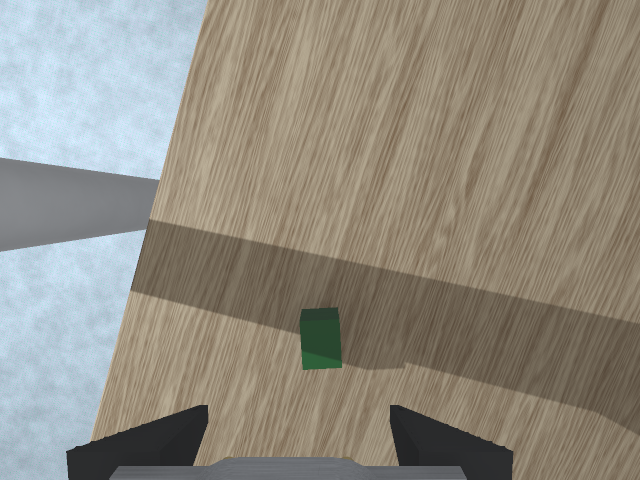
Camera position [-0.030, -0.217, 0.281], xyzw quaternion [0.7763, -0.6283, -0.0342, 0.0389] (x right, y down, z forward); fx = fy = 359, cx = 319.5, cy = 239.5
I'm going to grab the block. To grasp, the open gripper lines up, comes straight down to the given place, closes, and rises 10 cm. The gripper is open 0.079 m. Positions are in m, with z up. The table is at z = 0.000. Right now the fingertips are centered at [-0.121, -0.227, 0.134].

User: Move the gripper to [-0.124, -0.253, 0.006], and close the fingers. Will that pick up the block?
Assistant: Yes

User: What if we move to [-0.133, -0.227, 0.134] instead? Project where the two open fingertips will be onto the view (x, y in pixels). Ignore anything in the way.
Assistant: [203, 438] and [384, 438]

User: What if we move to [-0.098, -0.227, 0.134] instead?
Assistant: [217, 362] and [402, 362]
